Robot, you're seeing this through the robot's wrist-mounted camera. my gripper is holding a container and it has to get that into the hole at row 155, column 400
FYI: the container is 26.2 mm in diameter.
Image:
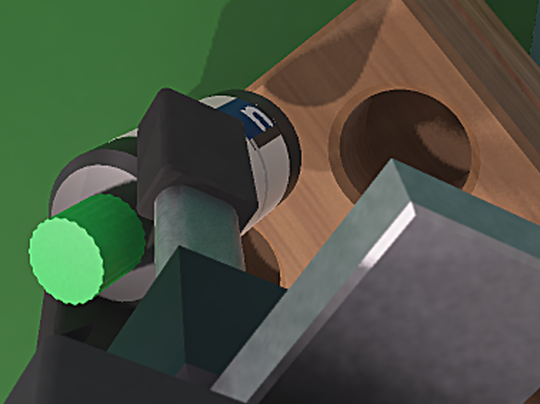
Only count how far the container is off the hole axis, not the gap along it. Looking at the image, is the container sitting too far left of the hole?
Yes

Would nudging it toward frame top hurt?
Yes

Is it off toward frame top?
Yes
